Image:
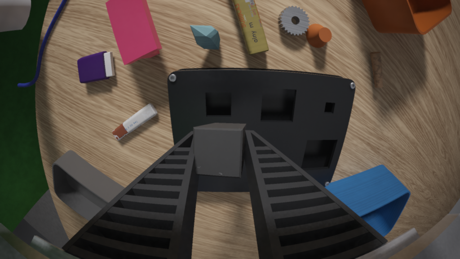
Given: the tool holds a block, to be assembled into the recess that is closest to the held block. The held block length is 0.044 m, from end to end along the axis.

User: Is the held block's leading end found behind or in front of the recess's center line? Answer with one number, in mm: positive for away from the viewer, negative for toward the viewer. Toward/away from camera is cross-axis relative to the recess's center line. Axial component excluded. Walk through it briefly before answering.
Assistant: Leading end at x=230, y=138, recess at x=218, y=104
Gap along the axis ≈ 46.5 mm
Pushed straight in, it lands at x=230, y=113
Its miss has a component of 7.9 px away from the viewer
Scale that way ≈ 1.14 px/mm
Offset = 7.9 / 1.14 = 6.9 mm
So: 6.9
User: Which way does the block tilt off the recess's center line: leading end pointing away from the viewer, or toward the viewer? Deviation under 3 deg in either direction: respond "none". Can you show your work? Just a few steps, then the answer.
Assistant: Leading end at x=230, y=138
30 mm back along its center line: x=222, y=147
If it were straight, that would be at x=230, y=167
The difference has a component of 17.7 px toward the viewer
At about 1.86 px/mm, that's 17.7 / 1.86 = 9.5 mm
Its rear end leans asin(9.5 / 30) = 18° that way, so its leading end points away from the viewer
So: away
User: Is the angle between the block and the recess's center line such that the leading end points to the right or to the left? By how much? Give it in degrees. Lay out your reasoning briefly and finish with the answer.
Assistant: Leading end at x=230, y=138
30 mm back along its center line: x=222, y=147
If it were straight, that would be at x=230, y=167
The difference has a component of 9.9 px to the left
At about 2.21 px/mm, that's 9.9 / 2.21 = 4.5 mm
Its rear end leans asin(4.5 / 30) = 9° that way, so its leading end points to the right
So: right, 9 deg
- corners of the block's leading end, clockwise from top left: x=216, y=123, x=245, y=124, x=244, y=153, x=216, y=151
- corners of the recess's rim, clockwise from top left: x=205, y=92, x=231, y=92, x=231, y=116, x=206, y=116
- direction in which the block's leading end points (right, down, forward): [0.12, -0.07, 0.99]
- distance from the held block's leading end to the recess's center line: 12.4 mm
